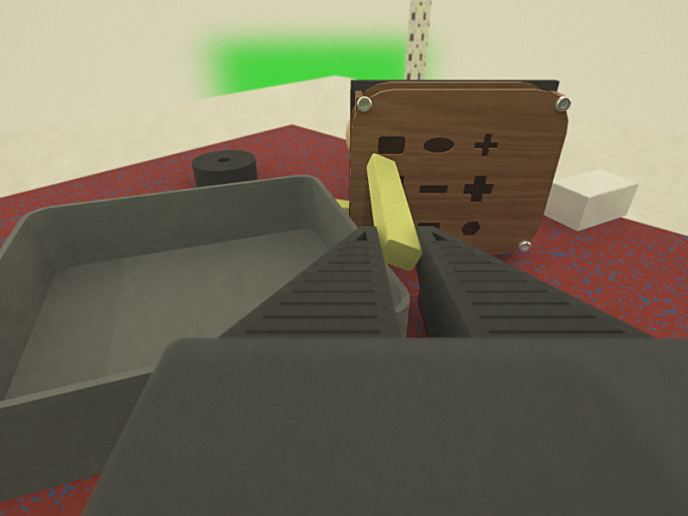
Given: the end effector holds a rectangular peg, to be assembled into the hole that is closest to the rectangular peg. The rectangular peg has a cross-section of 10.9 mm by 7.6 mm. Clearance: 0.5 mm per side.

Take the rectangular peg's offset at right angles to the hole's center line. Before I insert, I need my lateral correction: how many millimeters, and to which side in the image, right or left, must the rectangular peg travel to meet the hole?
6.6 mm, right

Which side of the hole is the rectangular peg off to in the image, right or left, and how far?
Left, 6.6 mm

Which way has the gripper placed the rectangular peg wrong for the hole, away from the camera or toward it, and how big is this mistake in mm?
Away from the camera, 2.9 mm.

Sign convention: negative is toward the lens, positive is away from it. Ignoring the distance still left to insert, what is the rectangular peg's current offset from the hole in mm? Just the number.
2.9

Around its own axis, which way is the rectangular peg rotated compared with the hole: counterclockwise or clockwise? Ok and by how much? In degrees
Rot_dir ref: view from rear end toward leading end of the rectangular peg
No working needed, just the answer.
Clockwise, 23°

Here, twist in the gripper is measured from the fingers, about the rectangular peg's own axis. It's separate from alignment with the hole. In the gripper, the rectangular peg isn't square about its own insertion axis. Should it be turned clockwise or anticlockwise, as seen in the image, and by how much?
anticlockwise, 23°

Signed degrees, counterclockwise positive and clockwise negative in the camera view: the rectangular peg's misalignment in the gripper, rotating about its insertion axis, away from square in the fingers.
-23°

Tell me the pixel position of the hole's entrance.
(391, 145)

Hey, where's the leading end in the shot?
(380, 165)

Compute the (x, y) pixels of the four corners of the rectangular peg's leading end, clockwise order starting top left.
(373, 152), (396, 162), (388, 177), (365, 168)

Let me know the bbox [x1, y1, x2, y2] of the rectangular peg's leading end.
[365, 152, 396, 177]

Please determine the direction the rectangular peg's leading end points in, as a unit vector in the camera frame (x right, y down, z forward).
[0.00, -0.54, 0.84]

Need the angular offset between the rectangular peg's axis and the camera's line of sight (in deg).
21°

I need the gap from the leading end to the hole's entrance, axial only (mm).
11.9 mm

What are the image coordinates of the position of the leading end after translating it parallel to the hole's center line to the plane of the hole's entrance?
(379, 156)

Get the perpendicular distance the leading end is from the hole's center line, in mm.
7.2 mm
